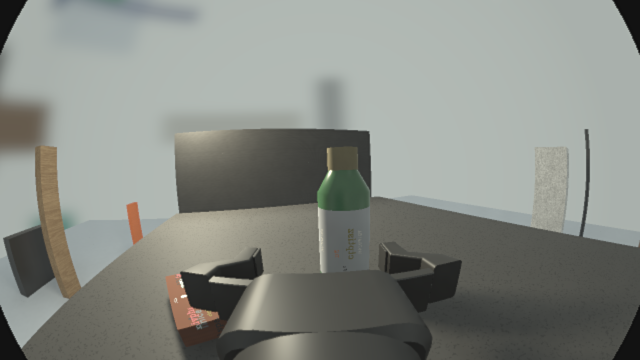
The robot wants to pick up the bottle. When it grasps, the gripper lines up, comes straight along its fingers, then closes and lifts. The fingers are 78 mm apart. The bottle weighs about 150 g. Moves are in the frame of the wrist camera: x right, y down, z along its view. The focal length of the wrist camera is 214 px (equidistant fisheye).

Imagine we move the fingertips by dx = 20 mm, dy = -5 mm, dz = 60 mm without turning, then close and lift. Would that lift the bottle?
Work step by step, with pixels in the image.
Open fingertips: [299, 232] and [382, 228]
Their height above the table: 57 mm
Way in: clear.
The fingers overlap it by 18 mm from their tips.
Width at the pads: 46 mm
Once gripped, the pads press on it about 15° from head-on.
Weight: about 150 g
Center of mass: [344, 228]
The pads can hold that.
Answer: Yes.
